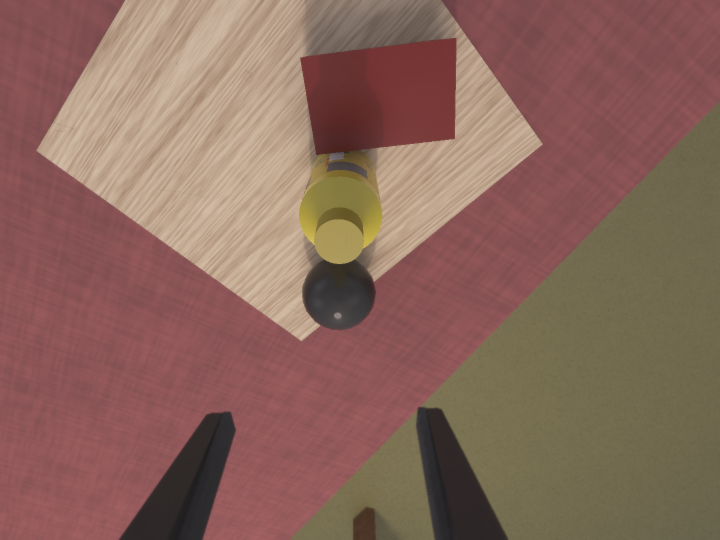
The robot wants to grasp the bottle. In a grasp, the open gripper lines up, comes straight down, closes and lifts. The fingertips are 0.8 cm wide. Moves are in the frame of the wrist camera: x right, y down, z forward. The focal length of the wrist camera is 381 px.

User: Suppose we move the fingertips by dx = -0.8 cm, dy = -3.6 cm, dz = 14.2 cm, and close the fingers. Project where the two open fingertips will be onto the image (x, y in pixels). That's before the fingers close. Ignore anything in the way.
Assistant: (294, 279) and (372, 277)

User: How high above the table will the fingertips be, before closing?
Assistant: 10.1 cm

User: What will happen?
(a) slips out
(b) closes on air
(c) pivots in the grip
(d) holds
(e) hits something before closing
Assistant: b
